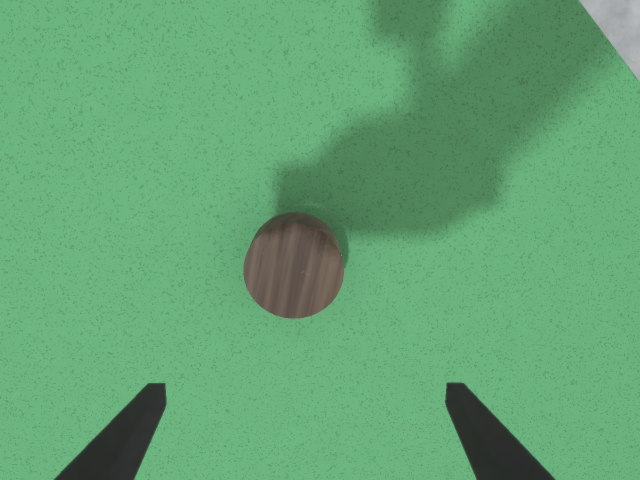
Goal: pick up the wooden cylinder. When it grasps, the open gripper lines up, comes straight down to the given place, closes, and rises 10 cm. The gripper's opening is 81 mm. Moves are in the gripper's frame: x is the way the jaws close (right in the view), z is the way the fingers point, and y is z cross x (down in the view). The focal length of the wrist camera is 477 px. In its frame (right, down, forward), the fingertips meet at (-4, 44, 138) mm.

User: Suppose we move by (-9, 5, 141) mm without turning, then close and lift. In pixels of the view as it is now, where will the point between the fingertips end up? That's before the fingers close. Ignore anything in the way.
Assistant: (291, 261)

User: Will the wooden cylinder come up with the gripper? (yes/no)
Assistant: yes
